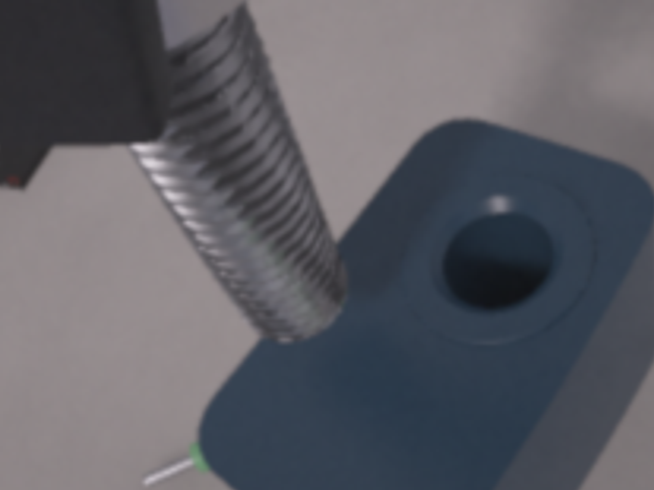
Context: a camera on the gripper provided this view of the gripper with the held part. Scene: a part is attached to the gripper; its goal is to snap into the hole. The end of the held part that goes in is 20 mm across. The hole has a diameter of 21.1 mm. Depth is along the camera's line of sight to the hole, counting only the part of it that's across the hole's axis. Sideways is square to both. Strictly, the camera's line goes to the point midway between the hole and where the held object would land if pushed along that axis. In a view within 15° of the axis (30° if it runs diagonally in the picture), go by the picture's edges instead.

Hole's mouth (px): [495, 252]
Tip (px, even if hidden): [293, 292]
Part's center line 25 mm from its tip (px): [251, 211]
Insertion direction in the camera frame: [0.39, 0.62, 0.68]
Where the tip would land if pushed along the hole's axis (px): [324, 328]

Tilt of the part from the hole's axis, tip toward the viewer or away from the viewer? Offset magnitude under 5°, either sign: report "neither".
Away

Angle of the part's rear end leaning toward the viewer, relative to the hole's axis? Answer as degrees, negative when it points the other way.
8

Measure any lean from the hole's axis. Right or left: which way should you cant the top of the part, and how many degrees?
Left, 8 degrees

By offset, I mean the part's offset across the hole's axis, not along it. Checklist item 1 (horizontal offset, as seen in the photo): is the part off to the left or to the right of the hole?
Left

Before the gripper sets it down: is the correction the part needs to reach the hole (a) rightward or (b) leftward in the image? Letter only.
a
